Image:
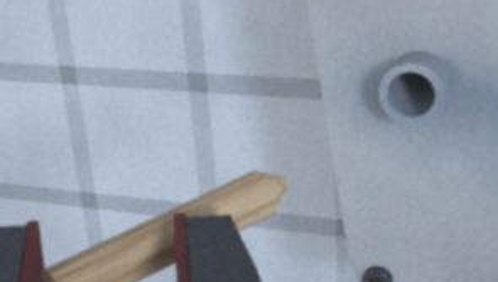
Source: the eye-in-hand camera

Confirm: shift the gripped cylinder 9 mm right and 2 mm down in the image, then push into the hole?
Not yet. Tilt the gripped cylinder's back end 32° right and 8° up in the image, pivoting on its tip. Then make that move, and slide it straight in.
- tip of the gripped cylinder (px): (284, 182)
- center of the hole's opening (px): (410, 94)
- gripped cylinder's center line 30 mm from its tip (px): (119, 262)
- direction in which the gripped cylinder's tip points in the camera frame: [0.84, -0.43, 0.33]
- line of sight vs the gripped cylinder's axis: 60°
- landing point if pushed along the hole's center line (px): (362, 75)
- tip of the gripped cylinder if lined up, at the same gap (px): (340, 206)
